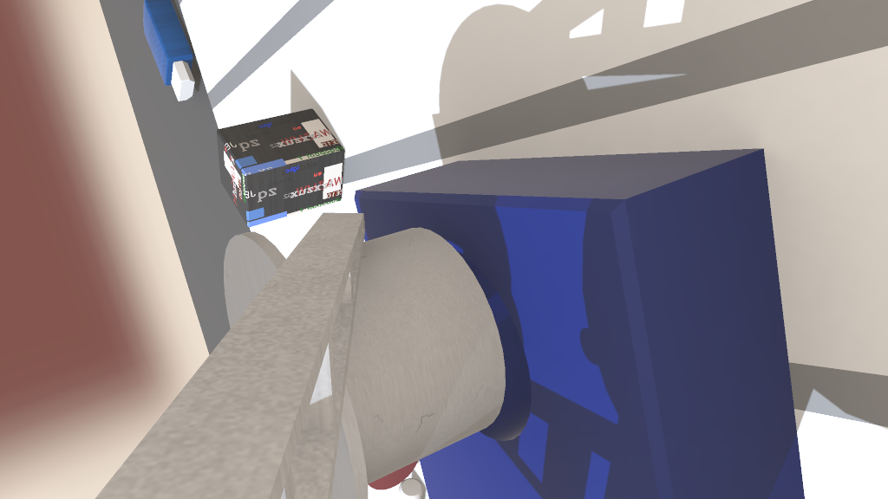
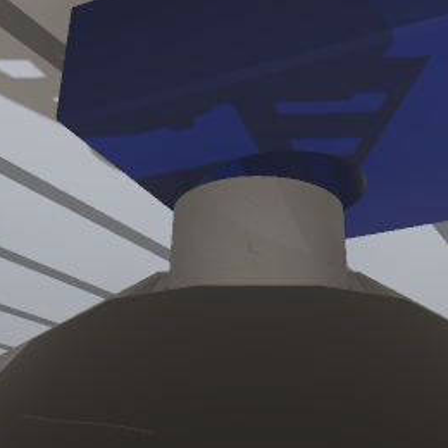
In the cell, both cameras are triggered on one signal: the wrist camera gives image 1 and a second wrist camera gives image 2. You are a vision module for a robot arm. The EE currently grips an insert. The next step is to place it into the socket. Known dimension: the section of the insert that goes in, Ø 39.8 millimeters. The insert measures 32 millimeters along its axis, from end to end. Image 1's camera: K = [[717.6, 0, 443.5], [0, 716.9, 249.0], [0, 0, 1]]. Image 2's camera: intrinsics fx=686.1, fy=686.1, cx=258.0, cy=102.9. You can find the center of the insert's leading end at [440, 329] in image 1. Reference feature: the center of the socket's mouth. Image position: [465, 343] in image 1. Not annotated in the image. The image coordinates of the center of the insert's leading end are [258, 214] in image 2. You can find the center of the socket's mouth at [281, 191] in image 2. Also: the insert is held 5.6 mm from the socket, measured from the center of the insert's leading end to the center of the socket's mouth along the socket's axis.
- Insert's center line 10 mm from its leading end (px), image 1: [394, 346]
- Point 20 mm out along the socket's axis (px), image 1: [375, 382]
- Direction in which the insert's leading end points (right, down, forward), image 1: [0.83, -0.26, 0.49]
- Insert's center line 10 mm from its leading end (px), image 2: [258, 254]
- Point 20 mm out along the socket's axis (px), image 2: [286, 272]
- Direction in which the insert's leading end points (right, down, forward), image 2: [0.00, -0.84, 0.54]
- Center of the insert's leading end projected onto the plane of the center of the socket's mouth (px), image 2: [257, 192]
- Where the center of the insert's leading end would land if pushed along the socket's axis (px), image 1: [464, 319]
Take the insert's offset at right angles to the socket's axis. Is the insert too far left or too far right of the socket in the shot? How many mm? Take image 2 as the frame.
Left, 6 mm
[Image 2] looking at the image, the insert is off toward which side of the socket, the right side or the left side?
the left side
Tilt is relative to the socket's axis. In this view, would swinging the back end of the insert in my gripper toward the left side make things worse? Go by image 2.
Yes
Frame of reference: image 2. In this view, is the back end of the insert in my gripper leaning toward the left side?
Yes
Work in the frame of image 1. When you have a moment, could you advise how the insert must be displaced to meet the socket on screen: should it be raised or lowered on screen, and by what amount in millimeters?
Lowered, 4 mm
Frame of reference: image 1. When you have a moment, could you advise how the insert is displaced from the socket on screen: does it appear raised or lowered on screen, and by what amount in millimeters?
Raised, 4 mm
